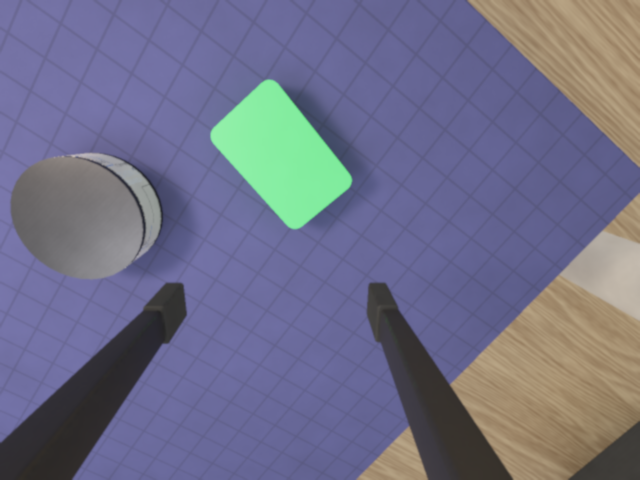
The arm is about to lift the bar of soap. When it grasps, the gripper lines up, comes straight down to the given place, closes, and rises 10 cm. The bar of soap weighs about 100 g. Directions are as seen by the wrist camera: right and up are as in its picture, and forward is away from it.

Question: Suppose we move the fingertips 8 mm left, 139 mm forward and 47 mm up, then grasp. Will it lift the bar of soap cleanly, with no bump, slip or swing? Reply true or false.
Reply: false

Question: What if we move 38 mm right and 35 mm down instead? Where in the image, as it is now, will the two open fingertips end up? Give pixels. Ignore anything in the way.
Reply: (293, 398) and (472, 395)

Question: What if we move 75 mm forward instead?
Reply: (237, 276) and (349, 276)
